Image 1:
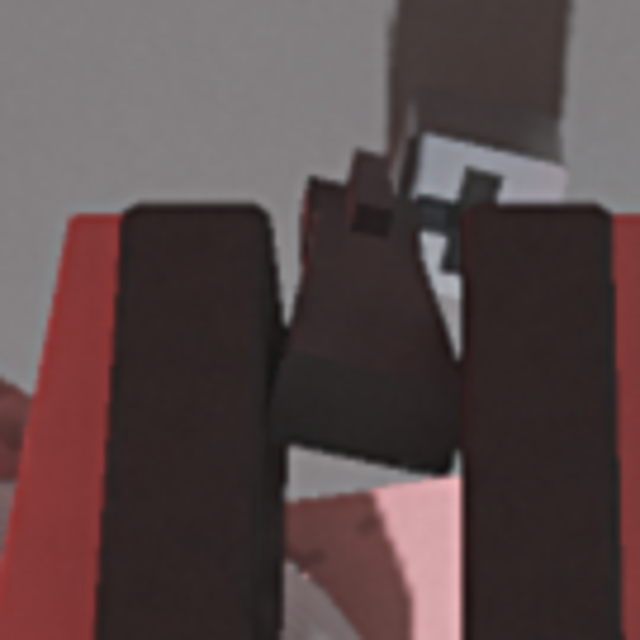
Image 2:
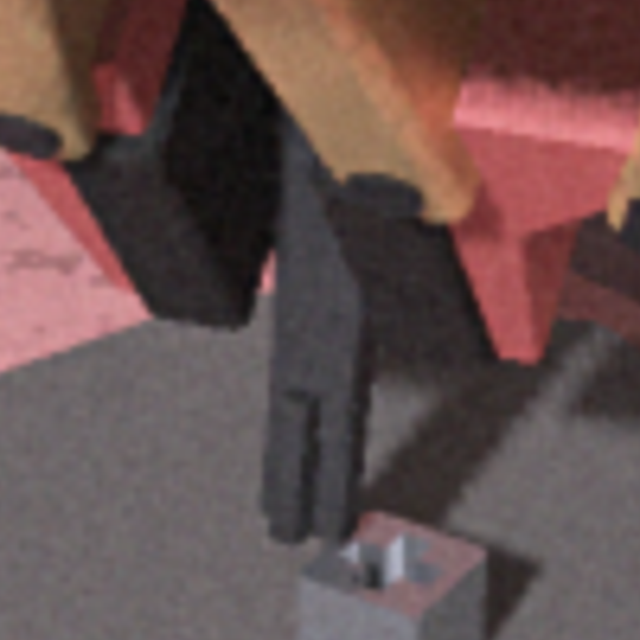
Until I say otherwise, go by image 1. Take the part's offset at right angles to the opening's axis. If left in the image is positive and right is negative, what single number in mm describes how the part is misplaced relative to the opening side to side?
+6.2 mm
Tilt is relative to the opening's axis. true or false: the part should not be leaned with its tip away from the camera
true
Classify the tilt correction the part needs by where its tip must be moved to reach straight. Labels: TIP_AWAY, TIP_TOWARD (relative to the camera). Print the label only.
TIP_TOWARD
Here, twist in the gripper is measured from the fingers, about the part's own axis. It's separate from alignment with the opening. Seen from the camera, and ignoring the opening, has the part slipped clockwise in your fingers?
Yes
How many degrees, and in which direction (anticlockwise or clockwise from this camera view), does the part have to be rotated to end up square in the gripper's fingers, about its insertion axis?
14°, anticlockwise
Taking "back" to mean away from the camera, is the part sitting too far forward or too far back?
too far forward
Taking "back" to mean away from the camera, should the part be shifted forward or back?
back
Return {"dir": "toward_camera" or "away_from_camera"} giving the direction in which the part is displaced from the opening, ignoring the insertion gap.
{"dir": "toward_camera"}
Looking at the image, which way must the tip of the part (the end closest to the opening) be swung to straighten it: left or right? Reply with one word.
right
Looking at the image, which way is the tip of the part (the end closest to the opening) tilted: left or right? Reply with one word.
left
